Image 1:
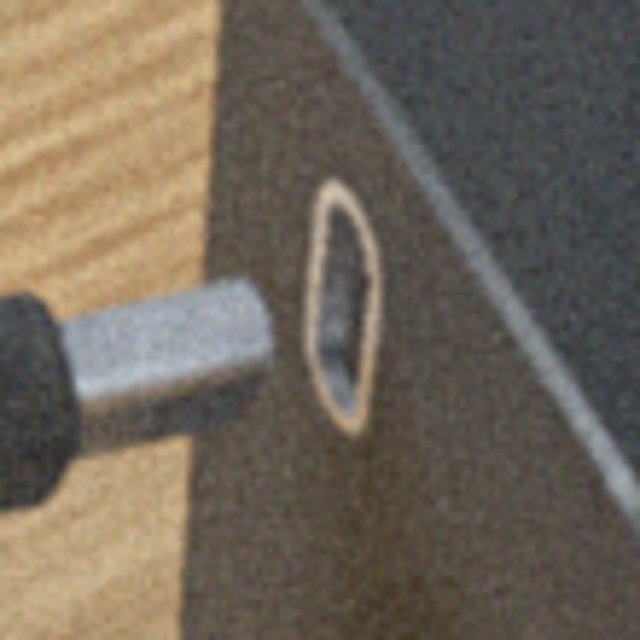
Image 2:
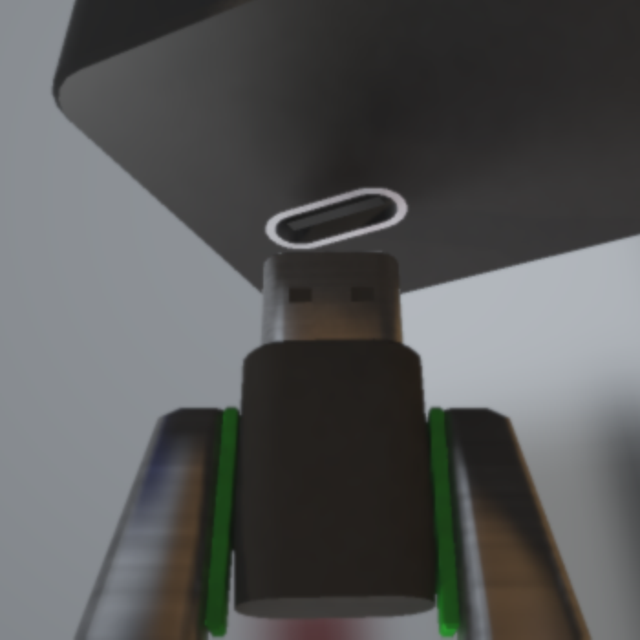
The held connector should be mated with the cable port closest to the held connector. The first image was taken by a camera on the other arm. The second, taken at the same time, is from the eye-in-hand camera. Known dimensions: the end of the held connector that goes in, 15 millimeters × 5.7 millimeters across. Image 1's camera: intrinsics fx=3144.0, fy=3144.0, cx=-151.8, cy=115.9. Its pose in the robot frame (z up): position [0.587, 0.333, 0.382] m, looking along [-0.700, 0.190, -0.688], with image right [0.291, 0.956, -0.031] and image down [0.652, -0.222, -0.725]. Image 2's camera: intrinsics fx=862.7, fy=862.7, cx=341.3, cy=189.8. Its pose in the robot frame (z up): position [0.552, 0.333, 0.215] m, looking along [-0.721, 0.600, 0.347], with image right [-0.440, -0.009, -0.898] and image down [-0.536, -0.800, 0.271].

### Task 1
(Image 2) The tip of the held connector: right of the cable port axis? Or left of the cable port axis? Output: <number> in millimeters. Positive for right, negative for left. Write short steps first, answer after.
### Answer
Tip at (331, 264), cable port at (335, 219)
Gap along the axis ≈ 6.7 mm
Pushed straight in, it lands at (331, 215)
Its miss has a component of 4.2 px left
Scale that way ≈ 8.59 px/mm
Offset = 4.2 / 8.59 = 0.5 mm
Final answer: -0.5
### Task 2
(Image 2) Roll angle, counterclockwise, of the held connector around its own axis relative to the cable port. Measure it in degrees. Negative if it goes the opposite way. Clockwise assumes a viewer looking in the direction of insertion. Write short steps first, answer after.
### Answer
Across its tip, its midline runs from (264, 265) to (397, 263)
Matched to the cable port, that would run from (273, 279) to (391, 247)
So it's rolled about 26° clockwise
Final answer: -26
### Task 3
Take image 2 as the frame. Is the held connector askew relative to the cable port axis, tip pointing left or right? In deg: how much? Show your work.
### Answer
Tip at (331, 264)
30 mm back along its center line: (334, 547)
If it were straight, that would be at (330, 545)
The difference has a component of 4.0 px right
At about 11.05 px/mm, that's 4.0 / 11.05 = 0.4 mm
Its rear end leans asin(0.4 / 30) = 1° that way, so its tip points left
Final answer: left, 1°
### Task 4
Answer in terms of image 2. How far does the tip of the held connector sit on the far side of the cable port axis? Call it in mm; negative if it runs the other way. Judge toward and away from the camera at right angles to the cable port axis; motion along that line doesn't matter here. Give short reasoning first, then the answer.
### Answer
Image 2: tip at (331, 264), cable port at (335, 219)
Image 1: tip at (238, 351), cable port at (342, 310)
Let g be the gap along the axis, d the offset away from image 2's camera, and s the offset to the right in image 2
s ≈ -0.5 mm
In image 2 it looks 5.0 mm out along the axis: 0.82 g + 0.58 d = 5.0
In image 1 it looks 0.8 mm across the axis (down is positive): -0.97 d + 0.23 s = 0.8
Solving: g = 6.8 mm, d = -0.9 mm
Final answer: -0.9
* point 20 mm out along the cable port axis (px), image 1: (7, 397)
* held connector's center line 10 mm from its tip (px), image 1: (68, 392)
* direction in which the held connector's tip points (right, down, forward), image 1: [0.96, -0.21, 0.18]
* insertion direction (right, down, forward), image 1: [0.95, -0.23, 0.20]
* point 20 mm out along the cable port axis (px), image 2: (335, 378)
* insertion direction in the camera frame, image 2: [-0.01, -0.80, 0.61]
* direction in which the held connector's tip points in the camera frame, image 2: [-0.02, -0.81, 0.59]
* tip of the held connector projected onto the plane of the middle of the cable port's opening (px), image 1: (350, 322)
